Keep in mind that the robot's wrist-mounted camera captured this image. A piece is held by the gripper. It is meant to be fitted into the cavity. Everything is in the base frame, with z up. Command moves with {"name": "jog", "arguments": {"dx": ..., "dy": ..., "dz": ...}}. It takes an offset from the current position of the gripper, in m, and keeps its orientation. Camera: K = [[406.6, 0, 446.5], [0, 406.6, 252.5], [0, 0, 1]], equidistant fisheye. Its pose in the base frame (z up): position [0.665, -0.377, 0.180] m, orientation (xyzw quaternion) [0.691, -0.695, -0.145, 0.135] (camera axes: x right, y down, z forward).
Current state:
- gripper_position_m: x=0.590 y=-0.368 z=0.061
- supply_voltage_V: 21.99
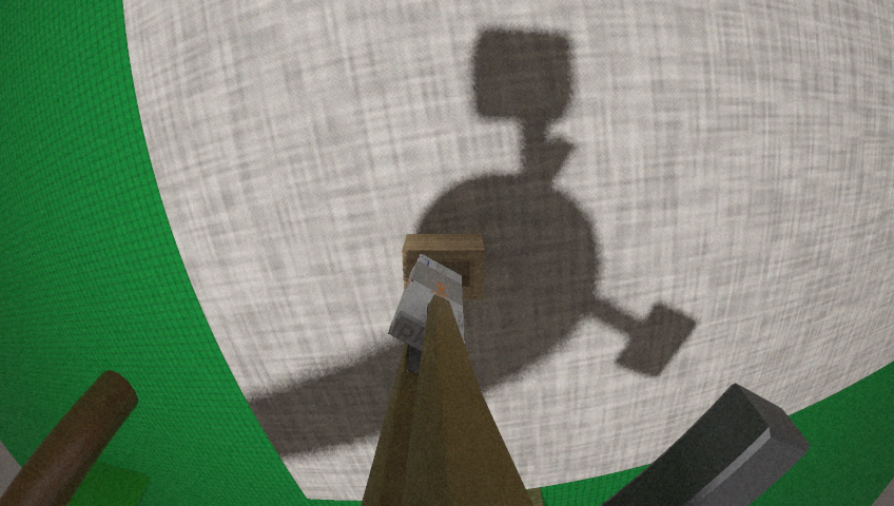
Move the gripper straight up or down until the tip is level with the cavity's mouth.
{"name": "jog", "arguments": {"dx": 0.000, "dy": 0.000, "dz": -0.009}}
